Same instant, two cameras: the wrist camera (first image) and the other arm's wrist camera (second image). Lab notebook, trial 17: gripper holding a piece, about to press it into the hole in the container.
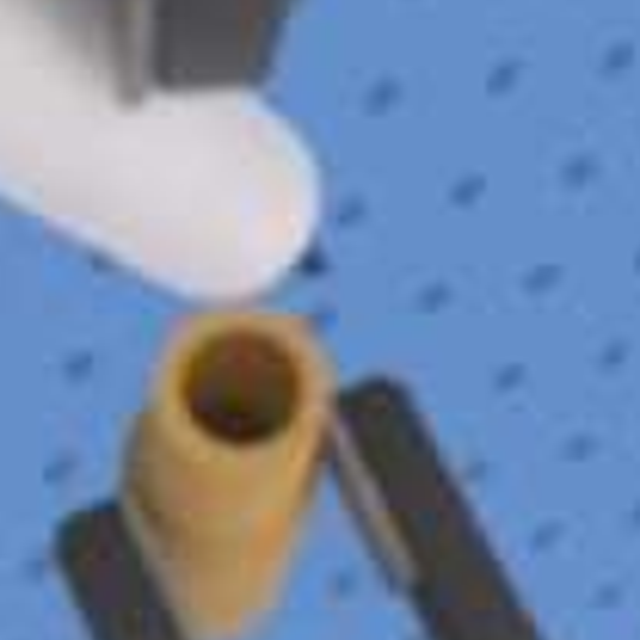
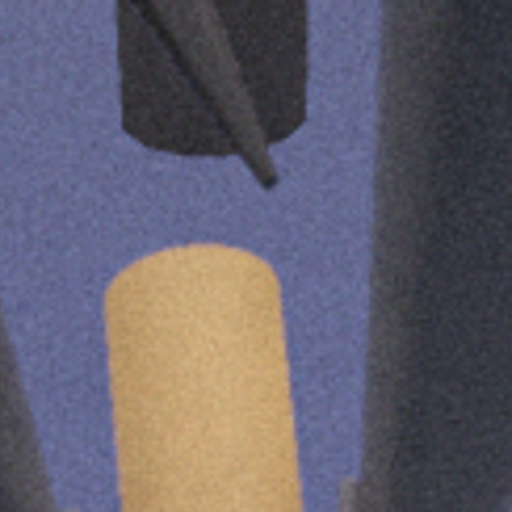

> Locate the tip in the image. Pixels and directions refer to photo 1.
[318, 267]

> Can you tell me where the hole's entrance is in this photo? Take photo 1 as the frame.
[241, 387]

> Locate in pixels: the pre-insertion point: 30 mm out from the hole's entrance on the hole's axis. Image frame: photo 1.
[268, 287]

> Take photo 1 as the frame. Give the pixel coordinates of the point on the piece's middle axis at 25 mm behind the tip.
[230, 207]

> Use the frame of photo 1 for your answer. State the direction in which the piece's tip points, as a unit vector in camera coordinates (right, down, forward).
[0.39, 0.08, 0.92]

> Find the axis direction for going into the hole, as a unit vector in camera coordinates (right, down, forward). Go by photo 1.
[0.08, 0.18, 0.98]

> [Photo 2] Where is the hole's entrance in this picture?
[191, 297]

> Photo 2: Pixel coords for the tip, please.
[270, 183]

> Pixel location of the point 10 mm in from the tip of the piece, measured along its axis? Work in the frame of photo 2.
[221, 90]

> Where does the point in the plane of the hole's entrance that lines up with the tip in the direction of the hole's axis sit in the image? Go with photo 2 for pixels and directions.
[284, 312]

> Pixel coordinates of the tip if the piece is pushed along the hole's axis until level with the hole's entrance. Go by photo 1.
[305, 307]

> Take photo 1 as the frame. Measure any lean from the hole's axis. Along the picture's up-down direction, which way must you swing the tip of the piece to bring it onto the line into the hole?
Downward

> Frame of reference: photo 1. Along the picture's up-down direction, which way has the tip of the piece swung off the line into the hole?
Upward

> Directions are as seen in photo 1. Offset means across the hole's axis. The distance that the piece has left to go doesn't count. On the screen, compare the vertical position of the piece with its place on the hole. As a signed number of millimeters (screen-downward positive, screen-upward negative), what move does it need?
+6 mm

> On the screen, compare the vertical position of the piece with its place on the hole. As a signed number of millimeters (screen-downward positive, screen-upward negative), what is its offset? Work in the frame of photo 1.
-6 mm

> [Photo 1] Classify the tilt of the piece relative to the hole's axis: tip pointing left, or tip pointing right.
right

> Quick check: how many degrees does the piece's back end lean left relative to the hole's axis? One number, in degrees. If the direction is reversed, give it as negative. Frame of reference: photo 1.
+18
